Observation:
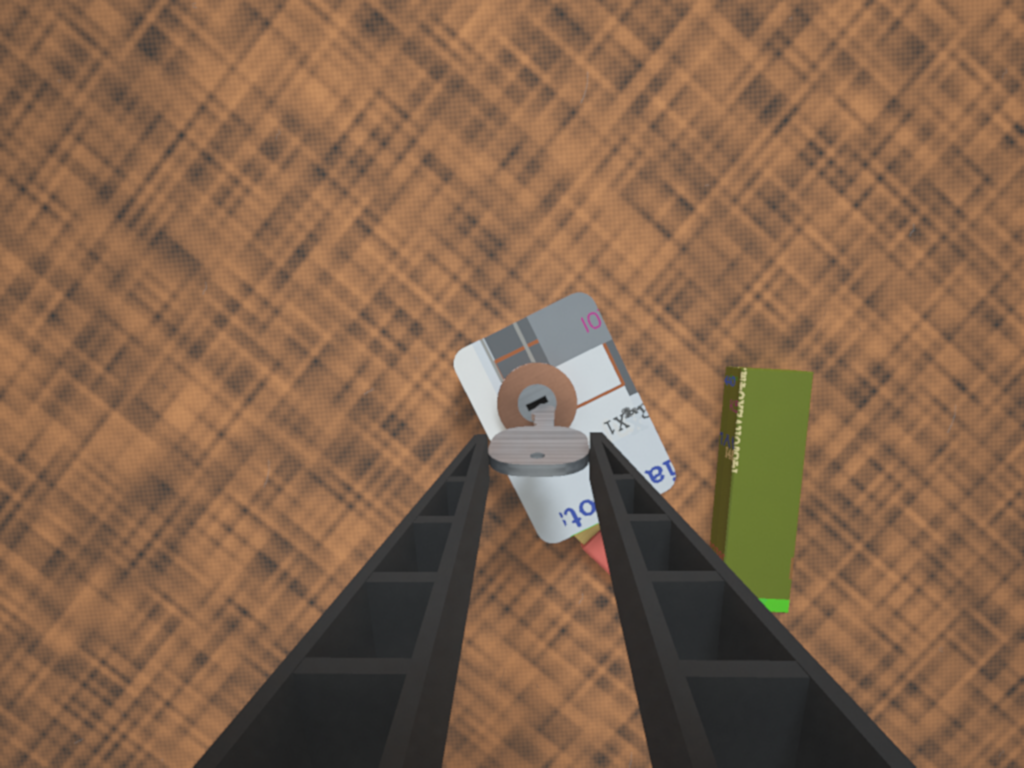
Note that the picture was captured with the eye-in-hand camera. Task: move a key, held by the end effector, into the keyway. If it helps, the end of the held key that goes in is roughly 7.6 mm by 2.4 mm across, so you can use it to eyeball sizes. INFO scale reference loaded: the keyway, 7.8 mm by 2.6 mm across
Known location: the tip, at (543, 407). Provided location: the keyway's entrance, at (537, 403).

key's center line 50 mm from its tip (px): (536, 469)
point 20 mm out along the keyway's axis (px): (540, 411)
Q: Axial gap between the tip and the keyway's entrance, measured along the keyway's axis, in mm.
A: Can't tell exactly from nearly end-on: probably 0 to 16 mm. A side view would settle it.
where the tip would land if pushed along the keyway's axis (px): (543, 407)
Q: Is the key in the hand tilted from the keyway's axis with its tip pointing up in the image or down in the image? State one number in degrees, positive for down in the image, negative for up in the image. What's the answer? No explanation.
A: -10.8
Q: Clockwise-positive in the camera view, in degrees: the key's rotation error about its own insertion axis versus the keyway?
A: 24.4°
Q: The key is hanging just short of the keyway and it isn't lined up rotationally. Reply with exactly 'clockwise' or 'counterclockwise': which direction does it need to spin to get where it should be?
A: counterclockwise
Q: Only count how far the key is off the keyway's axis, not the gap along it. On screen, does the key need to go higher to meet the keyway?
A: Yes
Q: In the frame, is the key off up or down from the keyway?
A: down
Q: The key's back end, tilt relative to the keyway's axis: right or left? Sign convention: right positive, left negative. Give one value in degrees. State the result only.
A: -5.8
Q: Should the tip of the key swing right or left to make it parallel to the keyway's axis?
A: left
